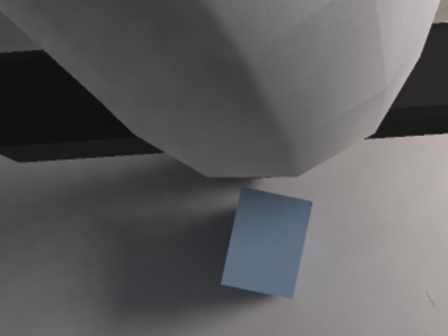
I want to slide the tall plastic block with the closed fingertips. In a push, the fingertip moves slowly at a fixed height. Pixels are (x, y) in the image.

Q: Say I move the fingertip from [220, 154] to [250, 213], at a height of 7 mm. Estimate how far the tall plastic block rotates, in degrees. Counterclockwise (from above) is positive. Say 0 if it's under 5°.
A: 0
